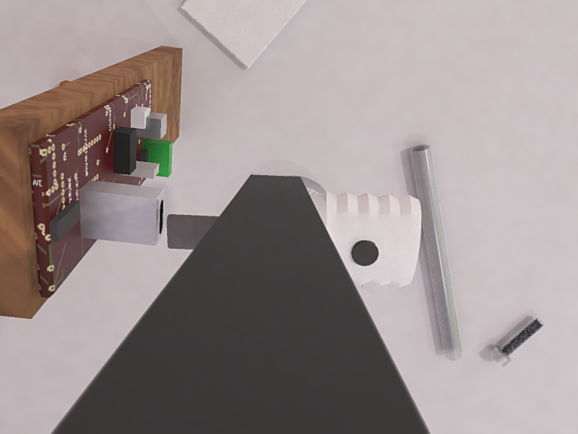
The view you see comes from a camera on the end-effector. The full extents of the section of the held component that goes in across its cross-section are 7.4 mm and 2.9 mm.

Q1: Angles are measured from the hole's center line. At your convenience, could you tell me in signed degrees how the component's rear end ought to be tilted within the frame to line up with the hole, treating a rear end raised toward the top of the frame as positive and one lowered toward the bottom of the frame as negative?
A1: -4°
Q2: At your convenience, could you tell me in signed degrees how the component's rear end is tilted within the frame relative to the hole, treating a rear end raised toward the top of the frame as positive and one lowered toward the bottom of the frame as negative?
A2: +4°
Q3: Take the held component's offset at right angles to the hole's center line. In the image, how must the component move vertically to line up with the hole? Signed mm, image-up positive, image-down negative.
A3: +2.8 mm
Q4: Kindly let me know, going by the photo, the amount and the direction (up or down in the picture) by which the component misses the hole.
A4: Down, 2.8 mm
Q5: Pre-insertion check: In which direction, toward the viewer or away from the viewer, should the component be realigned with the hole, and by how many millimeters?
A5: Away from the viewer, 4.1 mm
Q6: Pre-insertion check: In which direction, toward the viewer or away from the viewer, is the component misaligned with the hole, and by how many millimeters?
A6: Toward the viewer, 4.1 mm
